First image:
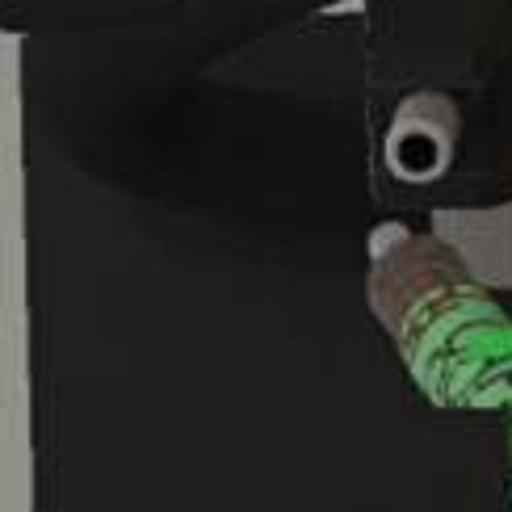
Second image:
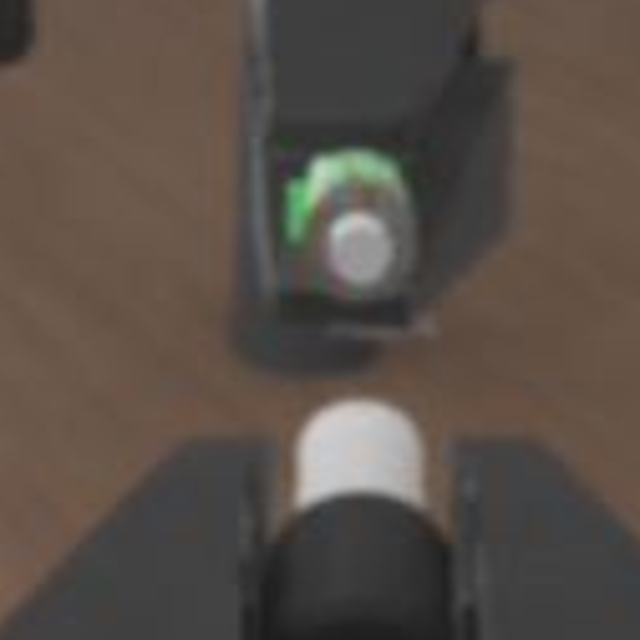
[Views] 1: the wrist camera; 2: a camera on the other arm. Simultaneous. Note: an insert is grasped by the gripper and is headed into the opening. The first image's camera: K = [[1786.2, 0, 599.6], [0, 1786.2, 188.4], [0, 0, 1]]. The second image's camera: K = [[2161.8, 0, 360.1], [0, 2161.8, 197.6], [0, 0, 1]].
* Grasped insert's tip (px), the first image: (389, 243)
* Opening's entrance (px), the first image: (417, 152)
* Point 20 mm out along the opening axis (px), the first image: (397, 214)
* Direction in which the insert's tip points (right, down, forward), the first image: [-0.34, -0.31, 0.89]
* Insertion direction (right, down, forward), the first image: [0.01, -0.34, 0.94]
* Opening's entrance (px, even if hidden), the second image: (360, 451)
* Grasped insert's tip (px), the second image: (360, 255)
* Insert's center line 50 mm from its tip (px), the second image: (355, 202)
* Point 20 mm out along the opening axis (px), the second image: (360, 304)
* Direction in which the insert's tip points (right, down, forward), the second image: [0.01, 0.08, -1.00]
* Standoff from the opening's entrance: 28 mm
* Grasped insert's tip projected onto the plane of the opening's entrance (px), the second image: (360, 453)
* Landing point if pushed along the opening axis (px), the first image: (418, 152)
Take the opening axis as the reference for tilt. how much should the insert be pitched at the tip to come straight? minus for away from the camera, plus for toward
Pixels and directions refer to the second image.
-20°
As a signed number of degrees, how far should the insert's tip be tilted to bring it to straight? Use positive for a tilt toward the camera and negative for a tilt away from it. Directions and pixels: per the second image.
-20°
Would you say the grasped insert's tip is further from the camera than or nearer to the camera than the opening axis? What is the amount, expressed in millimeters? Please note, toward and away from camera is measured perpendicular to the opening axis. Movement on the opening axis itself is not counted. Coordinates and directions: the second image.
0 mm
